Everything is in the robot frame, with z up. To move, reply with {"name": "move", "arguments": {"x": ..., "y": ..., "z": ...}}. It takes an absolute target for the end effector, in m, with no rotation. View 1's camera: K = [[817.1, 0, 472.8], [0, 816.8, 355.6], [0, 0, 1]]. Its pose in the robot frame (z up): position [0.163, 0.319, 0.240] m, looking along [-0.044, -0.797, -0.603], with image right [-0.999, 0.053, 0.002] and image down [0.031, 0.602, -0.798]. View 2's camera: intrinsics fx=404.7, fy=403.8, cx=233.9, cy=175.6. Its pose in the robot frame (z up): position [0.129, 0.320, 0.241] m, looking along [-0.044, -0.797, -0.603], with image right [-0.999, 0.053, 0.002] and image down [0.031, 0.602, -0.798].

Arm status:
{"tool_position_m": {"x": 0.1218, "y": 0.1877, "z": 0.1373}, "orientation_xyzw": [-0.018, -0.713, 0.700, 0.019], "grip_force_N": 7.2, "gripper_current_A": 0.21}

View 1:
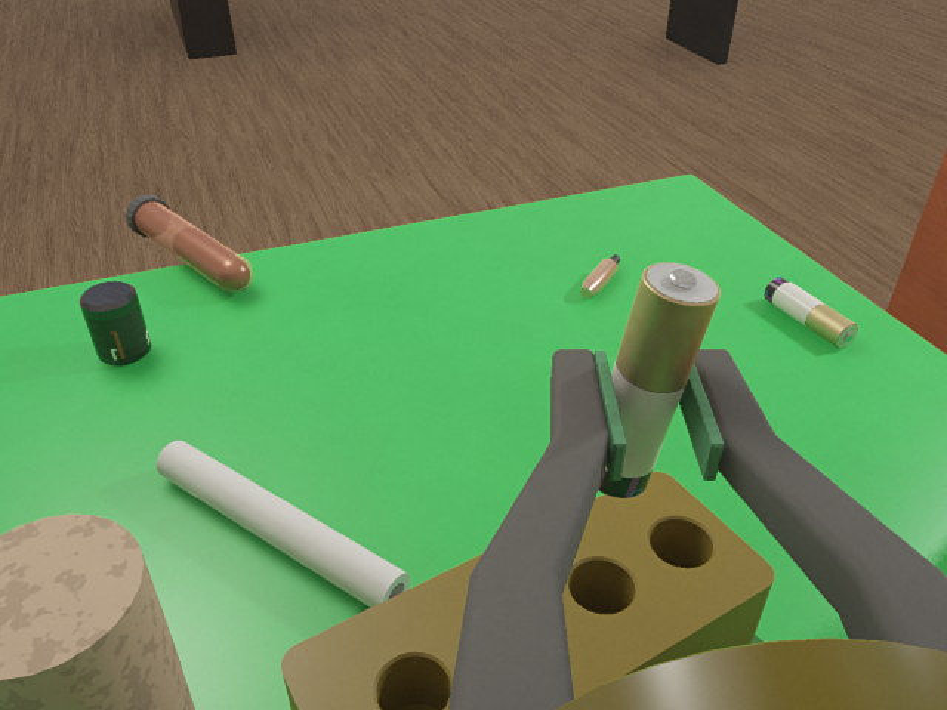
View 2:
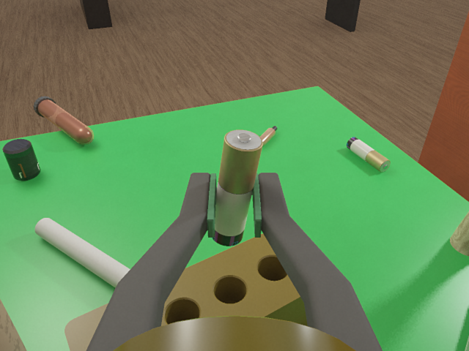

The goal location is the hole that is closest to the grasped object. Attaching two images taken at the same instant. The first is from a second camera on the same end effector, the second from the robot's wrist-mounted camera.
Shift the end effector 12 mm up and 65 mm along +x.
{"name": "move", "arguments": {"x": 0.1868, "y": 0.1877, "z": 0.1493}}
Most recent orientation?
[-0.018, -0.713, 0.700, 0.019]
